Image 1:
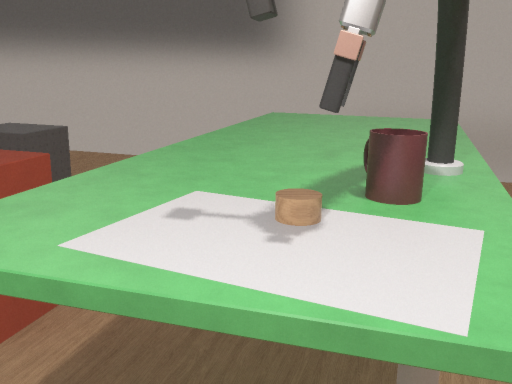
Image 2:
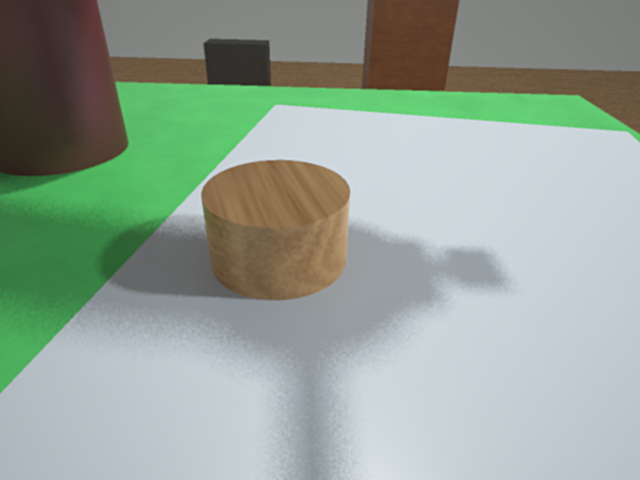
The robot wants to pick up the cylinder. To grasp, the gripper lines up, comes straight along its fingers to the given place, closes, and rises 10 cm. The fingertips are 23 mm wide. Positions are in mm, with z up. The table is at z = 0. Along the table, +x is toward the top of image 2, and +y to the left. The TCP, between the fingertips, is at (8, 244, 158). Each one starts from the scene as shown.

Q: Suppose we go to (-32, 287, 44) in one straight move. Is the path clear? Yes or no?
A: Yes

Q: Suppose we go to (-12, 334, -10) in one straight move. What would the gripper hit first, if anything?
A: The cylinder

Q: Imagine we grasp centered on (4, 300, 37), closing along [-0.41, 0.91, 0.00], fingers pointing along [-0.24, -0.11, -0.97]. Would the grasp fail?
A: Yes.

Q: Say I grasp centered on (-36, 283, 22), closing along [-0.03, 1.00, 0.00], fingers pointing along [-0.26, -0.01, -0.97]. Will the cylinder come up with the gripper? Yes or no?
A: Yes

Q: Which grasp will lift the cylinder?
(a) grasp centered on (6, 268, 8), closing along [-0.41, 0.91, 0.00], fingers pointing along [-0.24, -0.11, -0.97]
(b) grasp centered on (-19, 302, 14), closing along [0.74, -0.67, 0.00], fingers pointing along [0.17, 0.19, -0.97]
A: (b)

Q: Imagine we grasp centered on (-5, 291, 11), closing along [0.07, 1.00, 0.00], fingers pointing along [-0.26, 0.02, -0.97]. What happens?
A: It slips out as the fingers close.

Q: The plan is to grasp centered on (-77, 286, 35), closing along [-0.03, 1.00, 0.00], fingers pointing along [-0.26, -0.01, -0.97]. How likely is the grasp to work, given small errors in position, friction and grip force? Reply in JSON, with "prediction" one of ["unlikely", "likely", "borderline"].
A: {"prediction": "unlikely"}

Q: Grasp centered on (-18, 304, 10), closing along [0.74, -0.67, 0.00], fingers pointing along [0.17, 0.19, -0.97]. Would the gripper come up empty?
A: No

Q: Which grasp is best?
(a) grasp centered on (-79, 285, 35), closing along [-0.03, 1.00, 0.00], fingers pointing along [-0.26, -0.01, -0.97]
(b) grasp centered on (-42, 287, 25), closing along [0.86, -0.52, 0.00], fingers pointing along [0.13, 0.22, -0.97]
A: (b)

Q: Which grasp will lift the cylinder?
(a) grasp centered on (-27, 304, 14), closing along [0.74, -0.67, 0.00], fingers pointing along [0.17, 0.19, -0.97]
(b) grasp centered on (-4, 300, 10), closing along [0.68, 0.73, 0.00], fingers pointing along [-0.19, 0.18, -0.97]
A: (a)

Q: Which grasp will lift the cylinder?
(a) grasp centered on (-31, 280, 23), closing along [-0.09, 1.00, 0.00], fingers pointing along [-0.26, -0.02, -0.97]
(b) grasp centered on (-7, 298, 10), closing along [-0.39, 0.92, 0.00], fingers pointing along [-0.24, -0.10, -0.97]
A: (a)

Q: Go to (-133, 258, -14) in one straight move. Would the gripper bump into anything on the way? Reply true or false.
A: true

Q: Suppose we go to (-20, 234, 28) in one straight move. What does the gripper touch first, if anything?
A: The cylinder
